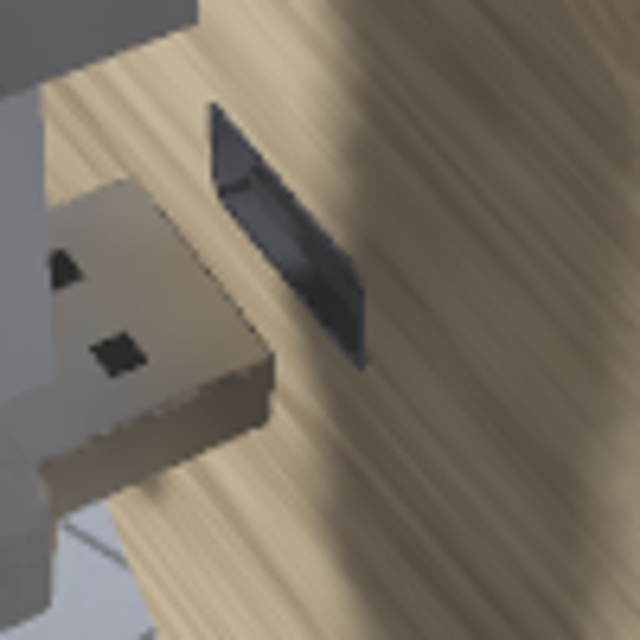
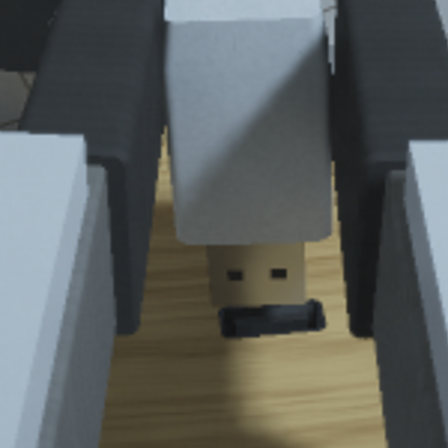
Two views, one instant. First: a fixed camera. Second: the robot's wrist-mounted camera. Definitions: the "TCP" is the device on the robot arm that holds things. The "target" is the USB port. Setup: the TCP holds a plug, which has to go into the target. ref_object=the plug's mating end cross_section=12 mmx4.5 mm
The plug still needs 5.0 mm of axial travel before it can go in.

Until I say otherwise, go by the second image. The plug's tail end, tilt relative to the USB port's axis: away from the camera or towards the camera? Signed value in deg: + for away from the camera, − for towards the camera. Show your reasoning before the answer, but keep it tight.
If it were straight, the plug would be seen about 47° from end-on
It's seen about 46° from end-on
Its tail end leans 47 - 46 = 1° towards the camera, so its leading end points away from the camera
Answer: -1
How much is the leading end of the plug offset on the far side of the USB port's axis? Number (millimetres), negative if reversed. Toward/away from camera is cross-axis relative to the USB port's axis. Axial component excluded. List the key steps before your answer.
The second image: leading end at (258, 294), USB port at (272, 319)
The first image: leading end at (203, 295), USB port at (286, 234)
Let g be the gap along the axis, d the offset away from the second image's camera, and s the offset to the right in the second image
s ≈ -1.7 mm
In the second image it looks 3.2 mm out along the axis: 0.72 g + 0.69 d + 0.01 s = 3.2
In the first image it looks 4.2 mm out along the axis: 0.94 g + 0.27 d + 0.2 s = 4.2
Solving: g = 5.0 mm, d = -0.5 mm
Answer: -0.5
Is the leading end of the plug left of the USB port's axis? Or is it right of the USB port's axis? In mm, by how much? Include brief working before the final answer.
Leading end at (258, 294), USB port at (272, 319)
Gap along the axis ≈ 5.0 mm
Pushed straight in, it lands at (259, 322)
Its miss has a component of 13.2 px left
Scale that way ≈ 7.71 px/mm
Offset = 13.2 / 7.71 = 1.7 mm
Answer: Left, 1.7 mm
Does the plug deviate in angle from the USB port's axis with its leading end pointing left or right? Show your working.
Leading end at (258, 294)
30 mm back along its center line: (247, 105)
If it were straight, that would be at (257, 101)
The difference has a component of 9.2 px left
At about 8.81 px/mm, that's 9.2 / 8.81 = 1.0 mm
Its tail end leans asin(1.0 / 30) = 2° that way, so its leading end points right
Answer: Right
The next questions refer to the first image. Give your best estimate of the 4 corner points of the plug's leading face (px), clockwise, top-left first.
(134, 169), (279, 355), (274, 424), (132, 238)
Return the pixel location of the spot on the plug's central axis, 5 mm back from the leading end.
(100, 341)
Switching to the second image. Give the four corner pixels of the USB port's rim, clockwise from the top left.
(222, 310), (316, 301), (323, 327), (226, 336)
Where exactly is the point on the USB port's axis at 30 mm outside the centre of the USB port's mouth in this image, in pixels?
(272, 134)
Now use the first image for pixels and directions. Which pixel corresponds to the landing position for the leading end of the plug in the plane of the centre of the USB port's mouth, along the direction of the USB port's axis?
(306, 252)
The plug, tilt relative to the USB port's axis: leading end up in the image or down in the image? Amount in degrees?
Up, 1°
